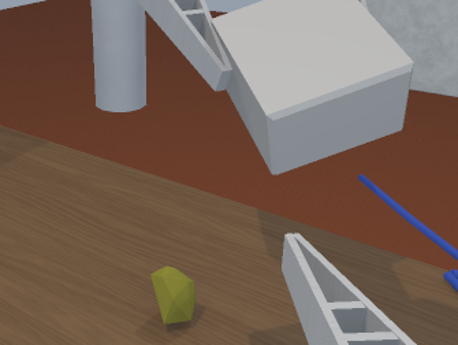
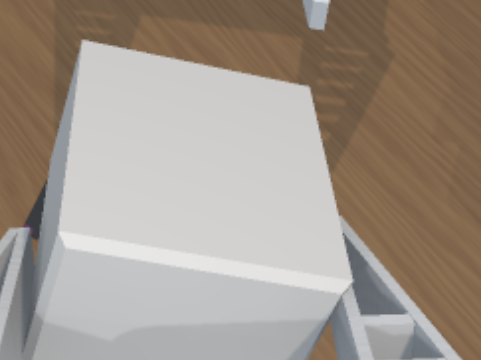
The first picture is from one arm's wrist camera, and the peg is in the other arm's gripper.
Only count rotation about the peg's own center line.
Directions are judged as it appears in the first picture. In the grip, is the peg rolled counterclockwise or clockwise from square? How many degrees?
18° counterclockwise
